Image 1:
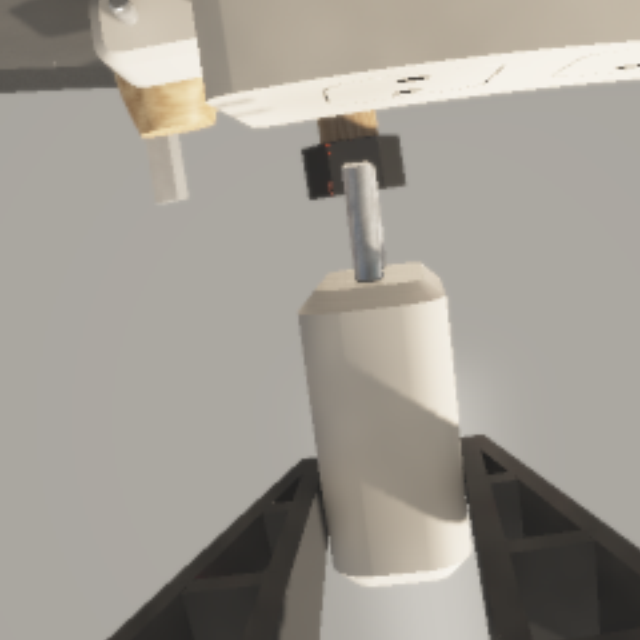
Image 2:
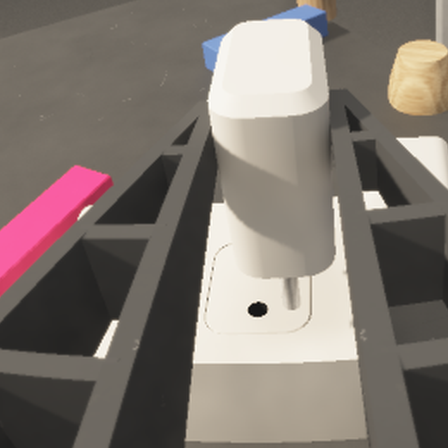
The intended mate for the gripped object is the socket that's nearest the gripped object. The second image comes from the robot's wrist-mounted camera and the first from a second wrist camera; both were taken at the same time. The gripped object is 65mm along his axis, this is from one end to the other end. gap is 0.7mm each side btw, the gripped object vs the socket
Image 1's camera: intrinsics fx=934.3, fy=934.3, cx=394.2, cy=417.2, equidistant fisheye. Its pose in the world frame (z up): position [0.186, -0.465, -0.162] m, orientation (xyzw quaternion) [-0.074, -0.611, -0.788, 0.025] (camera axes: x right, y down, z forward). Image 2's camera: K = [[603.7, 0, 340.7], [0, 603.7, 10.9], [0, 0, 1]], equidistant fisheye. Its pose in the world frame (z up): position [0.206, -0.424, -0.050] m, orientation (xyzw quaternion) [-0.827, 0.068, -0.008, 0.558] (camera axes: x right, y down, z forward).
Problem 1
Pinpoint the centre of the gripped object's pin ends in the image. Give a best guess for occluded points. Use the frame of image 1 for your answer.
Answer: [359, 164]
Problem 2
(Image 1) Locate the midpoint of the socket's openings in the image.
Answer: [410, 85]
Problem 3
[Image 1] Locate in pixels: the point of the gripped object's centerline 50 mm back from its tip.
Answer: [394, 463]
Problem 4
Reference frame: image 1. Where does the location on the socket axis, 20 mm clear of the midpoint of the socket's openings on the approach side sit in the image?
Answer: [427, 200]
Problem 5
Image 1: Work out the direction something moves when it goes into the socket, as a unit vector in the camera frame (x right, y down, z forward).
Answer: [-0.15, -0.96, -0.24]
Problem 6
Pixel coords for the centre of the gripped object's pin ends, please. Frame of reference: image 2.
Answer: [291, 277]
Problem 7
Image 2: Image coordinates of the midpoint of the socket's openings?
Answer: [259, 284]
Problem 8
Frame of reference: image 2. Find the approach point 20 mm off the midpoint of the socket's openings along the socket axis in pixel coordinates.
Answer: [249, 234]
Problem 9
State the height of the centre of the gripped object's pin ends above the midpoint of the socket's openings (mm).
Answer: 12.4 mm
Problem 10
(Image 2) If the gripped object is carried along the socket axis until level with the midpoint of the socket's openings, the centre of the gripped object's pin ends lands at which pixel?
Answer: [296, 307]
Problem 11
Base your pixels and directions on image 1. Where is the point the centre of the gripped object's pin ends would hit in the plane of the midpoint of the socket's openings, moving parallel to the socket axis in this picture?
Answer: [347, 88]
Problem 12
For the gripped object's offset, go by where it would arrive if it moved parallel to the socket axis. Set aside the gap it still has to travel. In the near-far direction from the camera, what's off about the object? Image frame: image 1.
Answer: It's too near the camera.
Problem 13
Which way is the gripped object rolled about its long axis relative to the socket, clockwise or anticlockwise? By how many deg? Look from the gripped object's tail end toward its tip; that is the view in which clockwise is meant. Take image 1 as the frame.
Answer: Anticlockwise, 2°
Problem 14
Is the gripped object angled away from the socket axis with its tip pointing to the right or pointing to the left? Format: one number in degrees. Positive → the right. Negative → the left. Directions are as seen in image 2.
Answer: -2
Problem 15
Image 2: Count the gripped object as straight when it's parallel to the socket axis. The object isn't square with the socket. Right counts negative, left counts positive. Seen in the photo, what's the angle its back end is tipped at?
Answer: -2°
